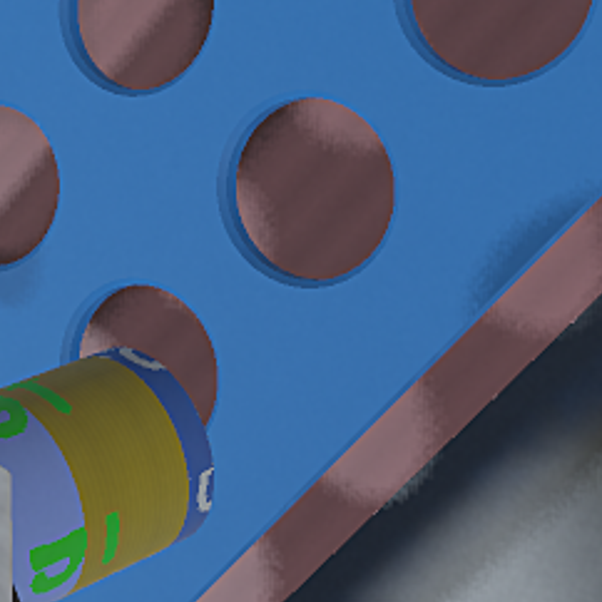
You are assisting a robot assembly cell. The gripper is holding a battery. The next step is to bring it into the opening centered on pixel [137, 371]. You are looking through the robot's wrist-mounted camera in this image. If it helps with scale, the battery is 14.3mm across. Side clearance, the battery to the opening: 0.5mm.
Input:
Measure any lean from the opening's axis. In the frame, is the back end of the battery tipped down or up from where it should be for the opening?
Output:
down

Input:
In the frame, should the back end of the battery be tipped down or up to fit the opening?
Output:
up

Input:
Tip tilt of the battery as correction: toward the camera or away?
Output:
As correction, the tip should be tilted 19° away from the camera.

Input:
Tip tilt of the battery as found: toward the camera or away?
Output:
As found, the tip is tilted 19° toward the camera.

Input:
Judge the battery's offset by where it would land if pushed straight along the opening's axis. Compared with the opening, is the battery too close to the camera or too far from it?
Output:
Too close

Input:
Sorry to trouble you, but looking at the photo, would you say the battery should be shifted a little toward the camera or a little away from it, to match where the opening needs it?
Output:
away

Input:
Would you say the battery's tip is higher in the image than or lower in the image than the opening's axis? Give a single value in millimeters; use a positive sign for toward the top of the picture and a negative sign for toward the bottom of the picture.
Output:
-5

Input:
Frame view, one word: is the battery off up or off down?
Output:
down

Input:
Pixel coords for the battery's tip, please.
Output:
(145, 442)

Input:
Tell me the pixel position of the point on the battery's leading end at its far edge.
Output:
(85, 449)

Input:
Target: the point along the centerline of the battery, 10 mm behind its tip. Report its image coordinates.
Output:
(40, 486)

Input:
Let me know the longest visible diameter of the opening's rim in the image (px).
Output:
177

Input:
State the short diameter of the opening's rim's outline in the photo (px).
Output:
146

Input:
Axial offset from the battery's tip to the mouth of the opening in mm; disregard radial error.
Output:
23 mm

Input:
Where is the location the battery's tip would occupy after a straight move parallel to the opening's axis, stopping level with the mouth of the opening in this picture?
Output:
(285, 407)

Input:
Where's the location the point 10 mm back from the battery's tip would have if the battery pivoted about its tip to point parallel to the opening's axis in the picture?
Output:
(69, 461)
